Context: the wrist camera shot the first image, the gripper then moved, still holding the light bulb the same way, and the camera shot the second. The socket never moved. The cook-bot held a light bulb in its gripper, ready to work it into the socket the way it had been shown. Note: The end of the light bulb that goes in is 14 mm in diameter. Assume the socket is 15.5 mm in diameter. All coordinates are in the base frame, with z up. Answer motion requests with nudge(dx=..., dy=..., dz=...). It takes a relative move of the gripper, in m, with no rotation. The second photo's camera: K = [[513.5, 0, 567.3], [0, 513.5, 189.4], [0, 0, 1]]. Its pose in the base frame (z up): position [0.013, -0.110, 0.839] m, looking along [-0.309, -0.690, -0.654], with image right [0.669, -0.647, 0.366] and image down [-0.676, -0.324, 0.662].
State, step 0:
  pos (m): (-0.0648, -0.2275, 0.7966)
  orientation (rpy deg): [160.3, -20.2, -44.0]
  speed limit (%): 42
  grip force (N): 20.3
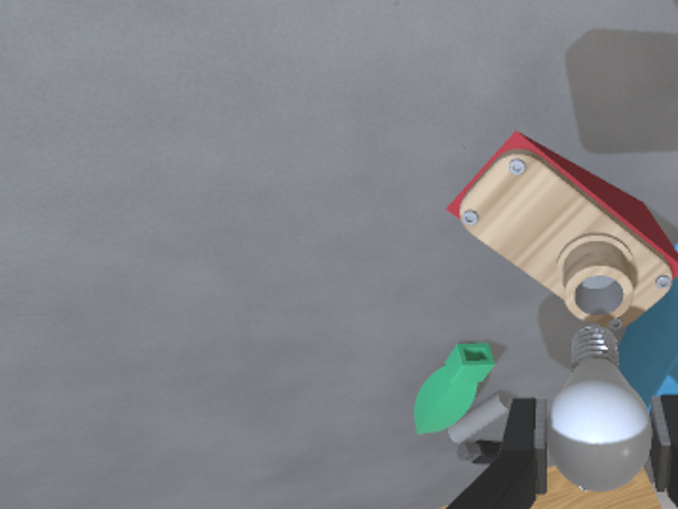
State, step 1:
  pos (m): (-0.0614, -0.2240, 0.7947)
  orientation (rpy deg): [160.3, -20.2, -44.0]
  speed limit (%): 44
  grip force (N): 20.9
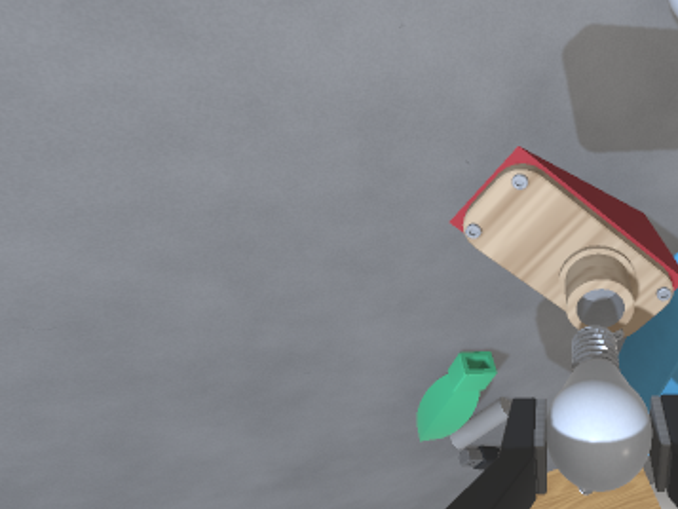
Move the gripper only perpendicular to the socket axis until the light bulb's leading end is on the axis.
nudge(dx=0.0049, dy=0.0009, dz=-0.0005)
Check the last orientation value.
[160.3, -20.2, -44.0]
